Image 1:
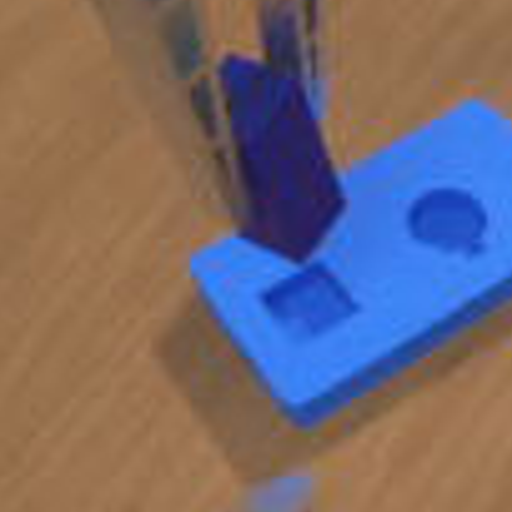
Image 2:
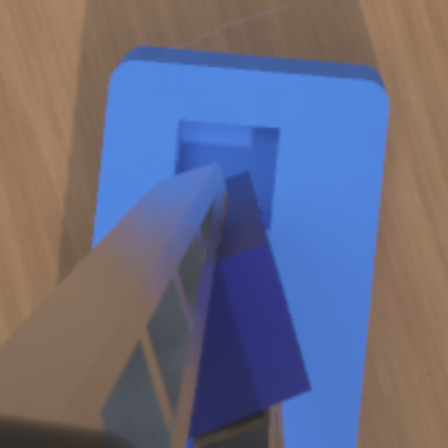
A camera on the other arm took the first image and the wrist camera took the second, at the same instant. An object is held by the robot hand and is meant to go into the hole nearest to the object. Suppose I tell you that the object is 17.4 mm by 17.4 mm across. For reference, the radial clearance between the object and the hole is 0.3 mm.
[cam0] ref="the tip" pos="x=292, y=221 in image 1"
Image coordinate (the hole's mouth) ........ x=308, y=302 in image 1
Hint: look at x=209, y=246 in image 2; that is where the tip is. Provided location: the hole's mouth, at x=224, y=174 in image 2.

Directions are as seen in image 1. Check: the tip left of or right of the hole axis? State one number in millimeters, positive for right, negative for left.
-0.1
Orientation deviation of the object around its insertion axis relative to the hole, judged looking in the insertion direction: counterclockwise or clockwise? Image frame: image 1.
counterclockwise
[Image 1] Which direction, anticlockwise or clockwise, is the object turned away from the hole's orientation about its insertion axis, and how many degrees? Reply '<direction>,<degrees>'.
anticlockwise,23
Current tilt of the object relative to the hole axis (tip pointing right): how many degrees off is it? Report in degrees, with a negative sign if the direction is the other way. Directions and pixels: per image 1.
8
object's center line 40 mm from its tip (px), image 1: x=238, y=99
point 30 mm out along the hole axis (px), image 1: x=294, y=230
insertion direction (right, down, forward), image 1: [0.01, 0.68, 0.74]
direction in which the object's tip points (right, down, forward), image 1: [0.16, 0.67, 0.73]
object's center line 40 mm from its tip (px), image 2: x=217, y=340
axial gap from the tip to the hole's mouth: 33.4 mm
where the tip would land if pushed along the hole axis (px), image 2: x=224, y=174
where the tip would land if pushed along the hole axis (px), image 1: x=308, y=302
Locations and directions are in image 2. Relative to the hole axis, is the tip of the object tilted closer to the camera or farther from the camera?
farther
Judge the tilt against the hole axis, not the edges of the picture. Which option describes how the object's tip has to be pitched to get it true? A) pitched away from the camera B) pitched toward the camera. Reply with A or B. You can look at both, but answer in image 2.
B
